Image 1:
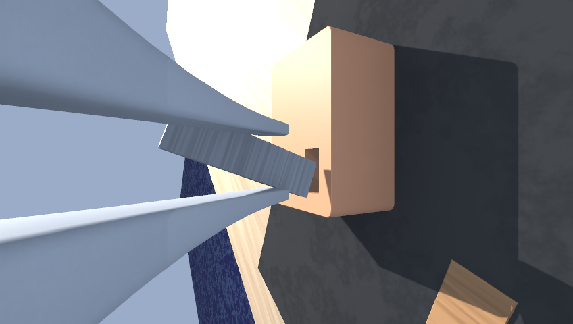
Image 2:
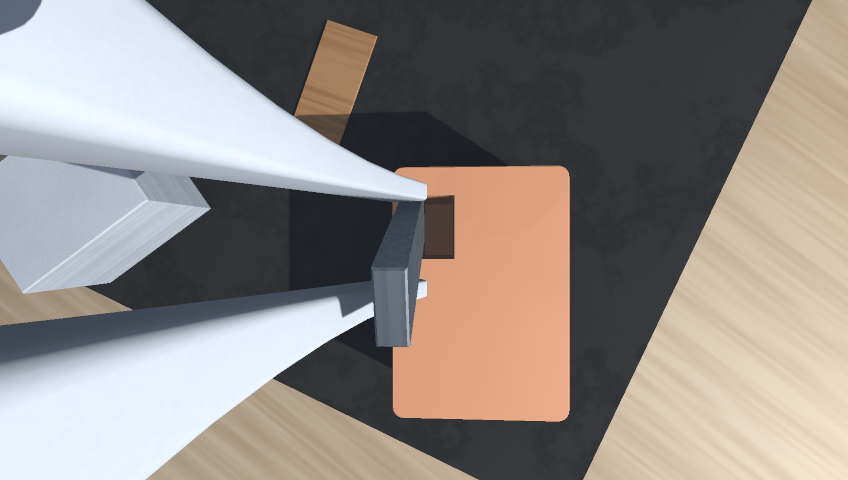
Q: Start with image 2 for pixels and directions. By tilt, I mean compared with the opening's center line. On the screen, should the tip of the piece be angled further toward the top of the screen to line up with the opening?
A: No
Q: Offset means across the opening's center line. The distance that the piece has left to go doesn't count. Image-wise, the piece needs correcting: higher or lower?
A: Lower
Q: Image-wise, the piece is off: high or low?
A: High
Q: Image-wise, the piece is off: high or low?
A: High
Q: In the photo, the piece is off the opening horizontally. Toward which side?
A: The left side
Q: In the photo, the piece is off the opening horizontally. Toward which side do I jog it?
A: The right side
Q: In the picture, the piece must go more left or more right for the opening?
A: More right
